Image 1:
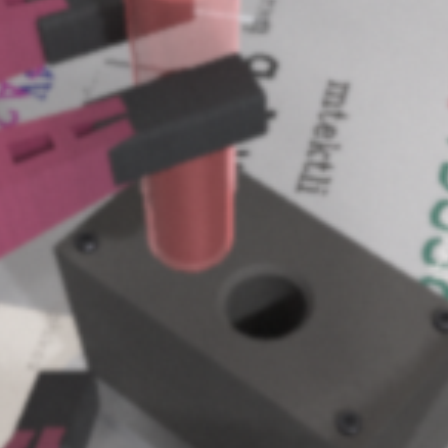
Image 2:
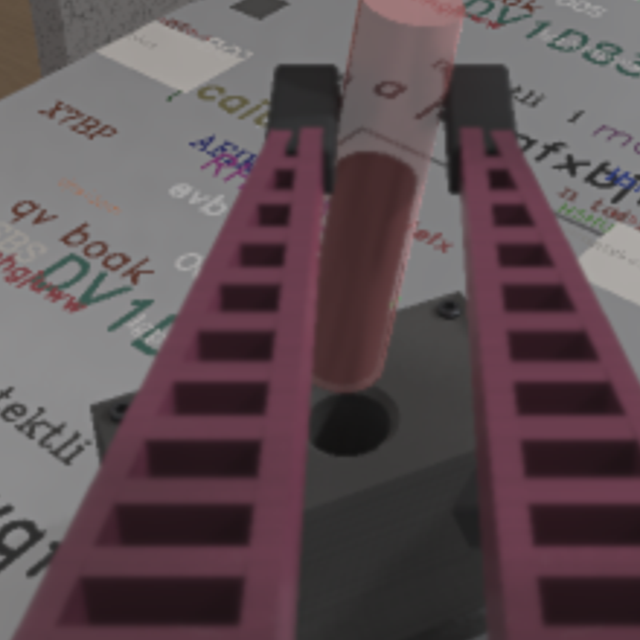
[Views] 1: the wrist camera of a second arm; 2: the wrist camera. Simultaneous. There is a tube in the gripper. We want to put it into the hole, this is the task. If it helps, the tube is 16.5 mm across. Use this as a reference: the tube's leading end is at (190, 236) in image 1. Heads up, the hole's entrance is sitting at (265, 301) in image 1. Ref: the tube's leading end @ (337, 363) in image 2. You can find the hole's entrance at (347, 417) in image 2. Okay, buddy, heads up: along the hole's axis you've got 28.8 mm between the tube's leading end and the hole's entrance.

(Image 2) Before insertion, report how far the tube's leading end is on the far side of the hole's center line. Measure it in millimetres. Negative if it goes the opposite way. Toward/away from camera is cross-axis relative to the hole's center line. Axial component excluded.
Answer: -14.6
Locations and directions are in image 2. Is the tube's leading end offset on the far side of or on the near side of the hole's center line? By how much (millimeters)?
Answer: Near side, 14.6 mm
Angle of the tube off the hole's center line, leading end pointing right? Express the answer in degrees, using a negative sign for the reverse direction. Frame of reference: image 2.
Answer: -9.9
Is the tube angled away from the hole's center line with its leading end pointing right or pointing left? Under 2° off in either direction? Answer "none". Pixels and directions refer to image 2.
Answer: Left
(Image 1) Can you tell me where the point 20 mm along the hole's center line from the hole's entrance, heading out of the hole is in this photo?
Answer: (261, 243)
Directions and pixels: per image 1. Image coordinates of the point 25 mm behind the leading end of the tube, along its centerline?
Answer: (187, 164)
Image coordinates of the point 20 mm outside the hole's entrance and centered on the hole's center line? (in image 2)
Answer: (345, 344)
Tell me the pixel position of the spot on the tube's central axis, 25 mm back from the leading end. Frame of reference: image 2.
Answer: (359, 258)
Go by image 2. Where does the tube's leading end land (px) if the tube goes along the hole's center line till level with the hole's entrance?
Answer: (340, 472)
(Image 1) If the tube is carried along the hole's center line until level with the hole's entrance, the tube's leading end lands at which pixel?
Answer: (202, 322)
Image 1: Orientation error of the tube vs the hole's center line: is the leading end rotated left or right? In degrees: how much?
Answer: Left, 3.4°
